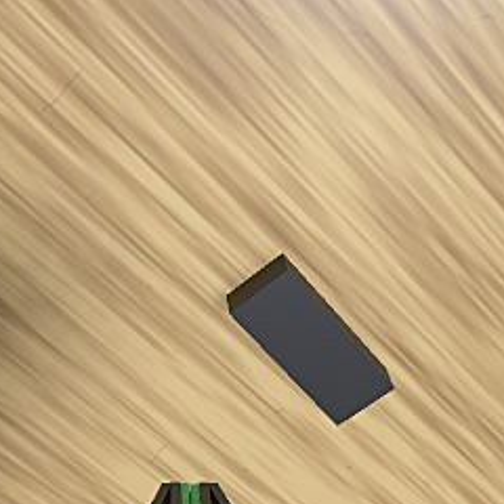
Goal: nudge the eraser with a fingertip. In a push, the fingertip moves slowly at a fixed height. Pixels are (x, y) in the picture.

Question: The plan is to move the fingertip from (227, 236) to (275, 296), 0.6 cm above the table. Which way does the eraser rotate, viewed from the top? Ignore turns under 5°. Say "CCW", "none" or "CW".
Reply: none
